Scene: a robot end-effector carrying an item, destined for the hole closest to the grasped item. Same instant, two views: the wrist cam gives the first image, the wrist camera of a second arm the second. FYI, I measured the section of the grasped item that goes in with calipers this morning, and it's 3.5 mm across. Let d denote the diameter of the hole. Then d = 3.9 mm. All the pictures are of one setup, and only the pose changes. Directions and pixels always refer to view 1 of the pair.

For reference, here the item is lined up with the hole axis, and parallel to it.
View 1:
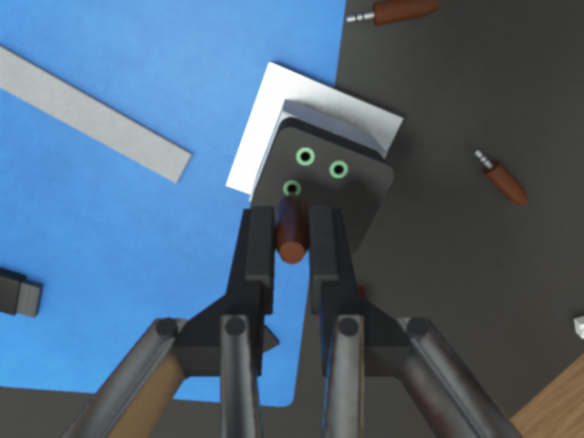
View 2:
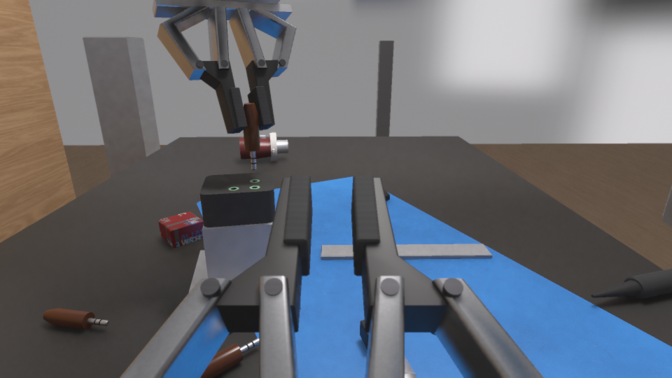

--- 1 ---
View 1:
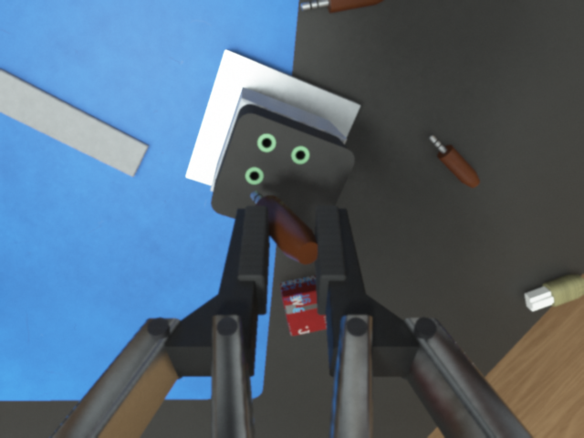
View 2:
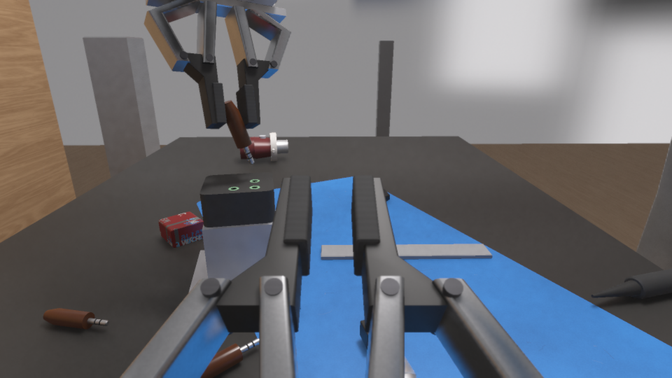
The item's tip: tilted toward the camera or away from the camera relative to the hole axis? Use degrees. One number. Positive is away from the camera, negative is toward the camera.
-3
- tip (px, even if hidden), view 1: (254, 194)

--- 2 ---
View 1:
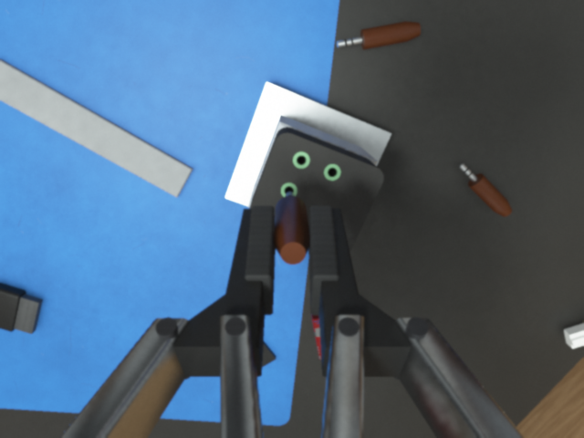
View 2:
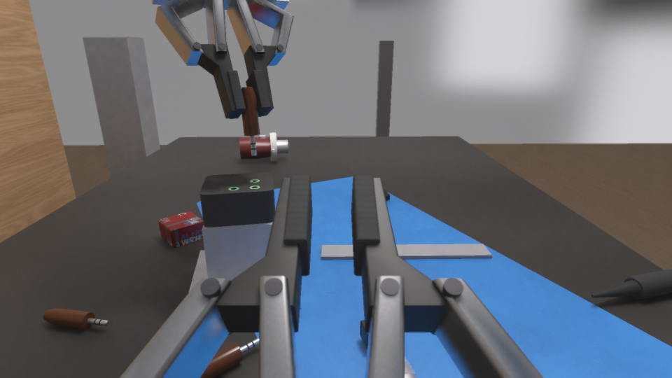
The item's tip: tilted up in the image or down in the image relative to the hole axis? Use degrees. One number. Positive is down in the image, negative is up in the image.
-5
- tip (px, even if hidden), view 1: (289, 195)

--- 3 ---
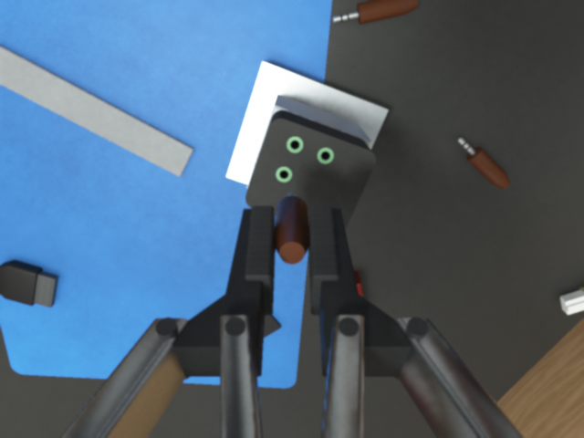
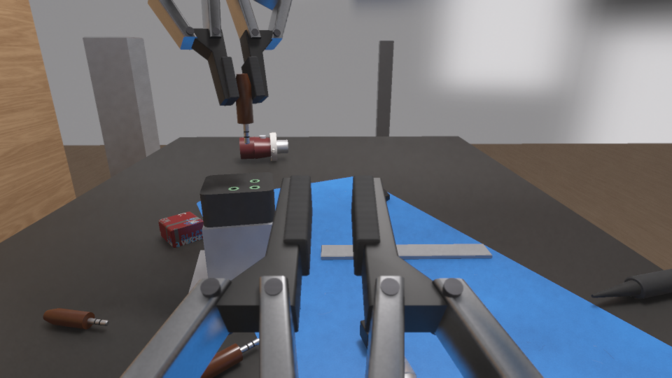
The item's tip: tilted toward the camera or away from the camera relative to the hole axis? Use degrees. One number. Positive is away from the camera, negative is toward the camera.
0
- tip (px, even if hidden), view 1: (292, 196)

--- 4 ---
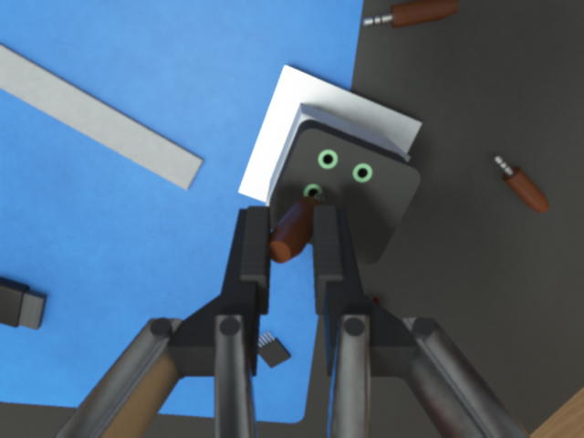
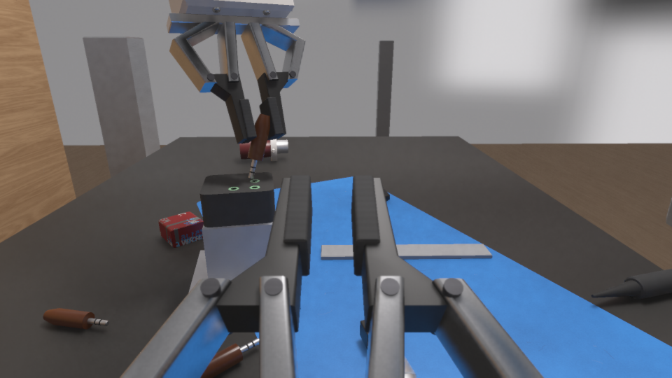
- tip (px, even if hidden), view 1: (320, 196)
